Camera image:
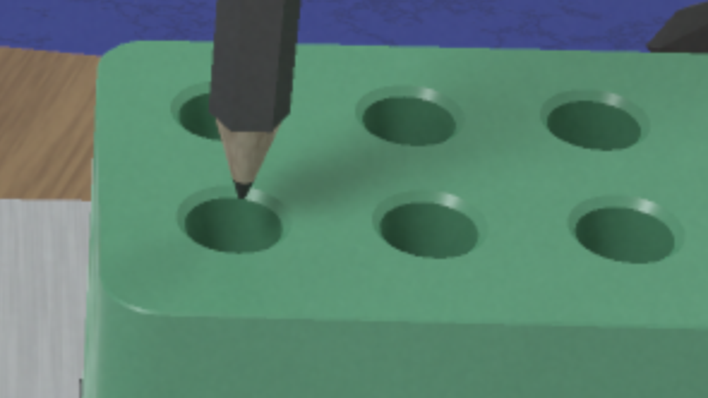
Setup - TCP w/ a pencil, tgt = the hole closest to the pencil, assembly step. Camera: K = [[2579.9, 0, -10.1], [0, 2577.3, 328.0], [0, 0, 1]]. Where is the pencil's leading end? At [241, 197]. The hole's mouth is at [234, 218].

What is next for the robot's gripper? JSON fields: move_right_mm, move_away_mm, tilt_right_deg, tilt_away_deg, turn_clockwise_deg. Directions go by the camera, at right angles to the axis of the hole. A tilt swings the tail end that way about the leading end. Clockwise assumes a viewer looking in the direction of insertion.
{"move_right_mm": -0.7, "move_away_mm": -0.2, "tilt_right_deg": 0, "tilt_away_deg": 0, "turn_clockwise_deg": 0}
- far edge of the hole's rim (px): [236, 190]
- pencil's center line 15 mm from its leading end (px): [250, 93]
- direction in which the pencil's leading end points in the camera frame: [-0.01, 0.78, 0.62]
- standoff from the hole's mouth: 3.2 mm
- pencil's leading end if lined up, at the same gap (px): [236, 197]
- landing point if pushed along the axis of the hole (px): [239, 218]
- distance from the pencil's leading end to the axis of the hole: 0.7 mm
